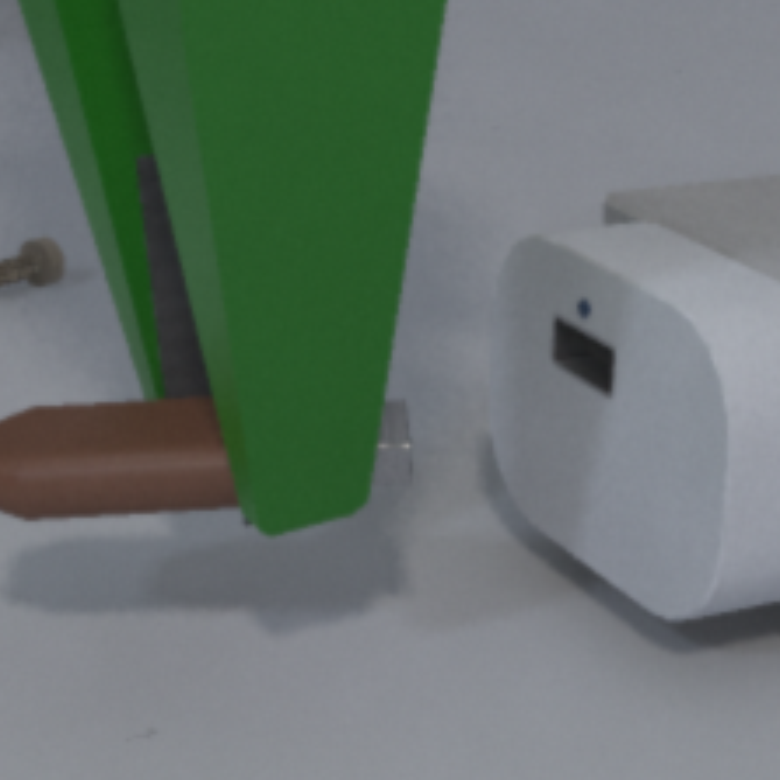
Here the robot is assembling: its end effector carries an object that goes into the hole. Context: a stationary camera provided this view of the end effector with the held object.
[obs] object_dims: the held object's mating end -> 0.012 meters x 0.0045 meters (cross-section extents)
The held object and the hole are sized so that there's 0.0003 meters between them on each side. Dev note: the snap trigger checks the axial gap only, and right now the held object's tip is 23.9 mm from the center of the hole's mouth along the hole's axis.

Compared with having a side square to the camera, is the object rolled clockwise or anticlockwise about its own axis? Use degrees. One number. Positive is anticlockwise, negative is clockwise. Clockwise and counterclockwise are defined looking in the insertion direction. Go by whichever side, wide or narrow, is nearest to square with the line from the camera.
-23
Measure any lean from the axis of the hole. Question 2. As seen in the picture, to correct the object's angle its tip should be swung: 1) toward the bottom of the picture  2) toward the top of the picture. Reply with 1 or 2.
2
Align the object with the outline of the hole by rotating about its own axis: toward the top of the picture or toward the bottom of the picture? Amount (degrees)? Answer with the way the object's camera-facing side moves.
up, 1 degree
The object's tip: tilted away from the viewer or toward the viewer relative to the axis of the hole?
toward
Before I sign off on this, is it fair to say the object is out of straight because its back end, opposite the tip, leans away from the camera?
Yes
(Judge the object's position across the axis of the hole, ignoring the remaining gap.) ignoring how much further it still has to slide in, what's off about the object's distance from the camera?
it's too close
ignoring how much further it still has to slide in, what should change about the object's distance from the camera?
make it farther
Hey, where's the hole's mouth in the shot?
(583, 355)
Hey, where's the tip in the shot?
(409, 441)
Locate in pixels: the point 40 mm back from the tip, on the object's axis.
(14, 463)
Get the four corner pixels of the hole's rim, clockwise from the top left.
(555, 316), (614, 350), (611, 395), (553, 360)
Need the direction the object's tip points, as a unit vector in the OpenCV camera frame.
[1.00, -0.06, 0.05]
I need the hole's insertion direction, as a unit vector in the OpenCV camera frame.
[0.89, -0.16, 0.43]
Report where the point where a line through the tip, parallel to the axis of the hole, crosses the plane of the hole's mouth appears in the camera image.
(610, 410)
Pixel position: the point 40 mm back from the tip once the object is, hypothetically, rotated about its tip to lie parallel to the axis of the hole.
(28, 499)
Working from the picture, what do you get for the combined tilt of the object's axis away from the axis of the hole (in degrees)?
24 degrees
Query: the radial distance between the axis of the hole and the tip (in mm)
7 mm
